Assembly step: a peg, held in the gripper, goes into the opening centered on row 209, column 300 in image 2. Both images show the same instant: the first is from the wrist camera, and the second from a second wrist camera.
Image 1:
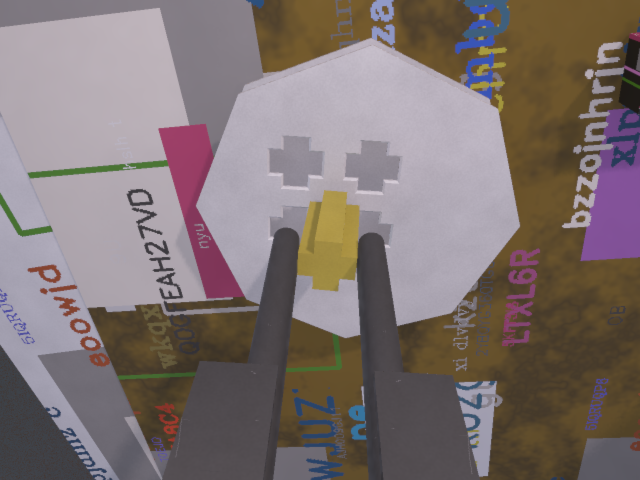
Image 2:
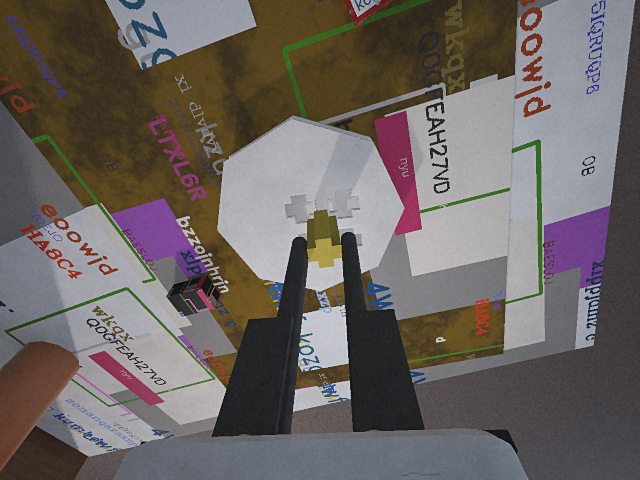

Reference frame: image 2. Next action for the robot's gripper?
Swing the peg's back end 2 degrees to the left, pivoting on its leading end. Shift the peg 16.9 mm to the left and 8.5 mm nearer to the camera. Then guide it straight in.

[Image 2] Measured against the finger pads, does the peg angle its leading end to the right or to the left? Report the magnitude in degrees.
left, 3 degrees
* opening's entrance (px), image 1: (365, 234)
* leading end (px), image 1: (334, 213)
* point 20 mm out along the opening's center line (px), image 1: (366, 258)
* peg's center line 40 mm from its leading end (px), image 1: (327, 264)
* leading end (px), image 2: (322, 223)
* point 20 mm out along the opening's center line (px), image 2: (298, 221)
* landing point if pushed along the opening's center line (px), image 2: (322, 220)
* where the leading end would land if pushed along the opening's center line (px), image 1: (334, 209)

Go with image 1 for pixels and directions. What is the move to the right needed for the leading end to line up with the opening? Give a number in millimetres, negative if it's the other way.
+13.9
